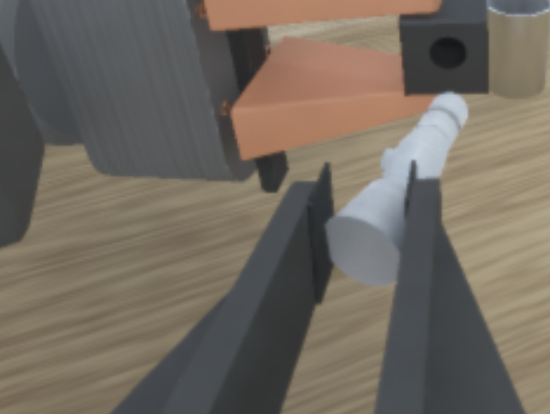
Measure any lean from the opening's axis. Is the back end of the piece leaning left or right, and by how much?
Left, 20°
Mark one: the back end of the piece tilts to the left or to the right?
left
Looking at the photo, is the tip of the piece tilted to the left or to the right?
To the right.
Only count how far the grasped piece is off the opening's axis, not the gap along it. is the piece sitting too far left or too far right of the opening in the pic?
too far right
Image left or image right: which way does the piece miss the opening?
Image right
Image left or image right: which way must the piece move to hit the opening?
Image left
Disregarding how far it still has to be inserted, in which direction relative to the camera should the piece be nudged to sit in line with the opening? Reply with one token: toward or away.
toward
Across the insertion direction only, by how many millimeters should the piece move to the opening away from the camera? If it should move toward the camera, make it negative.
-1.8 mm
